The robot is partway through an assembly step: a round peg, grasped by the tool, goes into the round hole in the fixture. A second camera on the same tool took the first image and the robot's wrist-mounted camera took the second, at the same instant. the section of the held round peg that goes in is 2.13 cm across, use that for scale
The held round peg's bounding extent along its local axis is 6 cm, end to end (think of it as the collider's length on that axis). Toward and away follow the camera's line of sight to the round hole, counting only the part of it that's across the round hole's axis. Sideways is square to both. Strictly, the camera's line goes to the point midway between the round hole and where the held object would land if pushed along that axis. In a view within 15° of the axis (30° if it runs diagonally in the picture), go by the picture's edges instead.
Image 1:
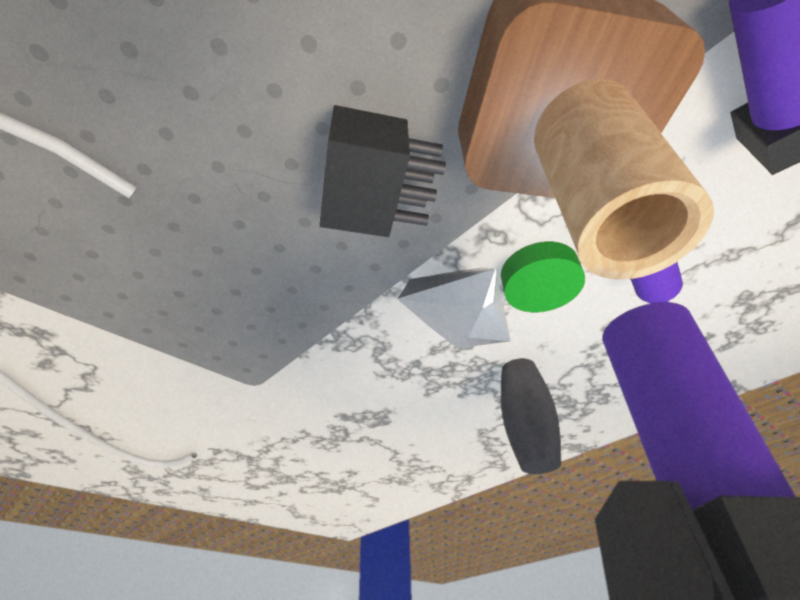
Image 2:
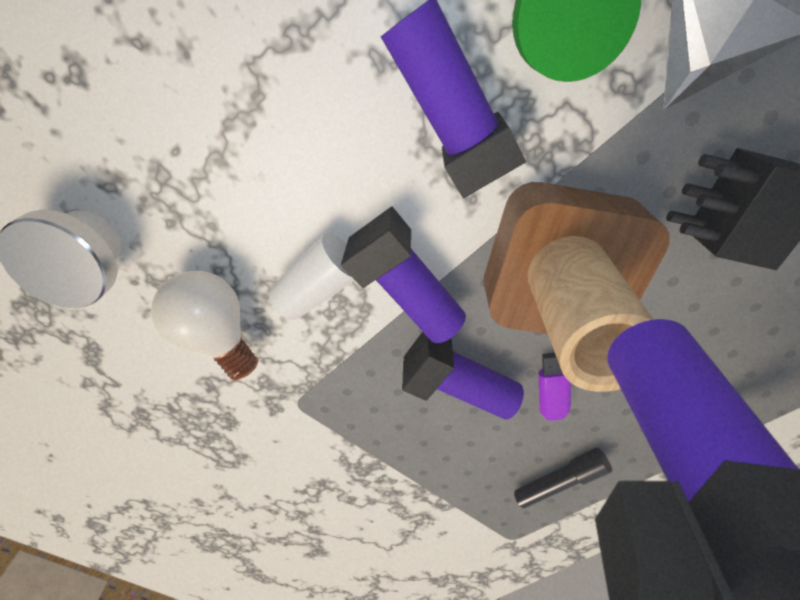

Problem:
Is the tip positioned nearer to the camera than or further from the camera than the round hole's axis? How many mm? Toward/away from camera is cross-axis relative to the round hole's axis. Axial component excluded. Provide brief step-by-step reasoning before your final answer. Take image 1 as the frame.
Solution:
Image 1: tip at (645, 329), round hole at (643, 235)
Image 2: tip at (648, 351), round hole at (611, 355)
Let g be the gap along the axis, d the offset away from image 1's camera, and s the offset to the right in image 1
s ≈ -9.4 mm
In image 1 it looks 21.5 mm out along the axis: 0.75 g + 0.66 d + 0.03 s = 21.5
In image 2 it looks 2.8 mm out along the axis: 0.71 g - 0.71 d + 0.04 s = 2.8
Solving: g = 17.5 mm, d = 13.1 mm
So: further, 13.1 mm
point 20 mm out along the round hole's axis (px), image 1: (676, 293)
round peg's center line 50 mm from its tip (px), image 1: (748, 545)
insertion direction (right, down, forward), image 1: [-0.03, -0.75, 0.66]
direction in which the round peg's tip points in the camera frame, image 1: [-0.03, -0.75, 0.66]
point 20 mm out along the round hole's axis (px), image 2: (636, 401)
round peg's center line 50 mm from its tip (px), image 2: (767, 534)
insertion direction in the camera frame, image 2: [0.03, -0.56, 0.83]
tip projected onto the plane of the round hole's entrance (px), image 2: (624, 313)
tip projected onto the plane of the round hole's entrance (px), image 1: (622, 279)
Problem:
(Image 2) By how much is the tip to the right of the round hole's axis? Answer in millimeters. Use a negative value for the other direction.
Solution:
9.2
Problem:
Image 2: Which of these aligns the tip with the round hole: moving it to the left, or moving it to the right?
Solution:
left
